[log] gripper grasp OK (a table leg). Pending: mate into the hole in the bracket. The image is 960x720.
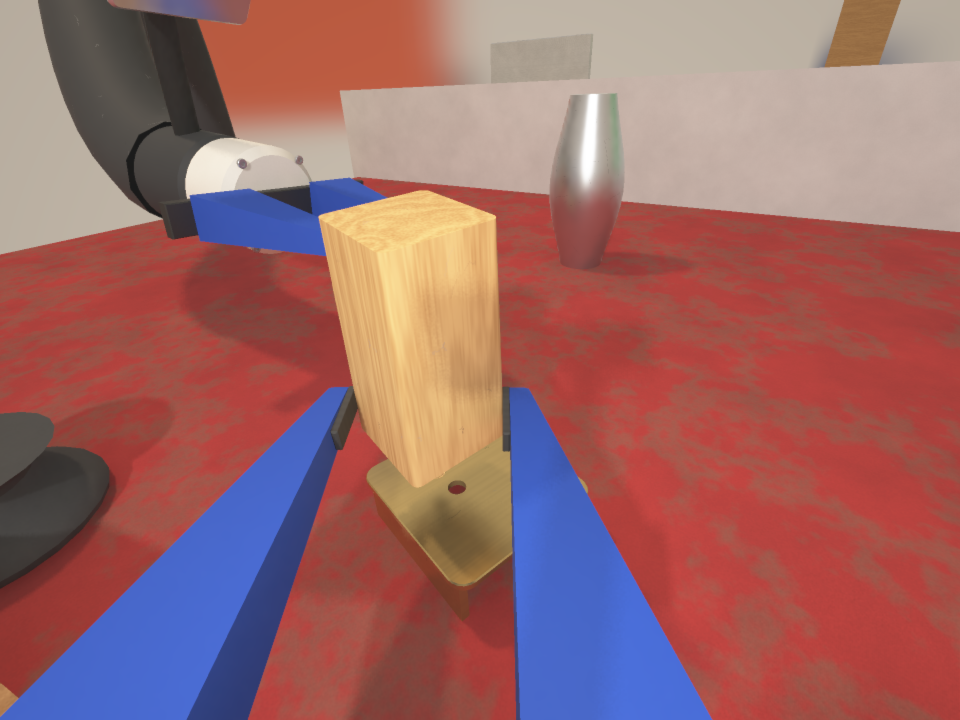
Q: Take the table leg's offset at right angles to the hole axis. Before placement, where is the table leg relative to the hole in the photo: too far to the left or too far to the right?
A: It's too far to the left.
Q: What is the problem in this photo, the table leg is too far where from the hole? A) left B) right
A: A
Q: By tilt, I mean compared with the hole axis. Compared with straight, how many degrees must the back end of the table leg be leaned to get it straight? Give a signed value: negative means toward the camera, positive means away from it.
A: +5°
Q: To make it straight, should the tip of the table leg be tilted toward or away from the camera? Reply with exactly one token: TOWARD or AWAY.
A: TOWARD
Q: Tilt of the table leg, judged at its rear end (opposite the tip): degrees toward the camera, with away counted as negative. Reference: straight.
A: 5°
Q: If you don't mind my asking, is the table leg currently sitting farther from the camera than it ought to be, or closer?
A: farther
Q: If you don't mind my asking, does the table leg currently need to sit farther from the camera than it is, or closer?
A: closer
